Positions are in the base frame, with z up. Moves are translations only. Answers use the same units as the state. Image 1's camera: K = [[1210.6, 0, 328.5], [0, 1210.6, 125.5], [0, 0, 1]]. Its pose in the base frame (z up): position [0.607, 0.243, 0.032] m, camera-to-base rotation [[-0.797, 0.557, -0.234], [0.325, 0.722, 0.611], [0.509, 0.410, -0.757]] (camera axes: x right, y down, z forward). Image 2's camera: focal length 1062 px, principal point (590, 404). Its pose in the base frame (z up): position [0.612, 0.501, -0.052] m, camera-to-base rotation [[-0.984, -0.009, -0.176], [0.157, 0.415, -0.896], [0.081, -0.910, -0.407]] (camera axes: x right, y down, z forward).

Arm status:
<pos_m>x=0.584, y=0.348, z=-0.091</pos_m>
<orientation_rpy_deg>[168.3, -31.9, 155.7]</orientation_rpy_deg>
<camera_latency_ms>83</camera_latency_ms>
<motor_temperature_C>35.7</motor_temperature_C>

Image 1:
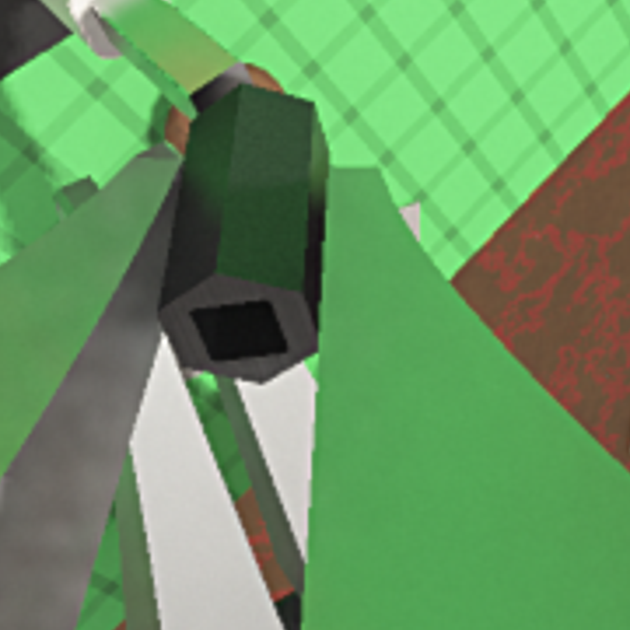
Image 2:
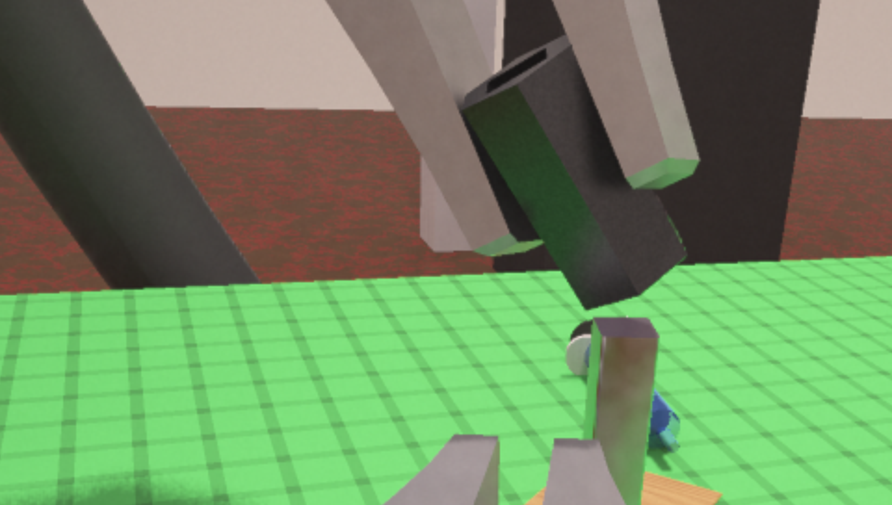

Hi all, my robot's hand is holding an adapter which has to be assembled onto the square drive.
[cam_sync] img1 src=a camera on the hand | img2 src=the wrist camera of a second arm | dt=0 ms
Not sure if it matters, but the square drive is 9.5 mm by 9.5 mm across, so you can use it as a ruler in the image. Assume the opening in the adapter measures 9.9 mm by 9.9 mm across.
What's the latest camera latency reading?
83 ms
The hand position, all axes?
x=0.584, y=0.348, z=-0.091
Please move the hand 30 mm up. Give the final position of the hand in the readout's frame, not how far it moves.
x=0.584, y=0.348, z=-0.061
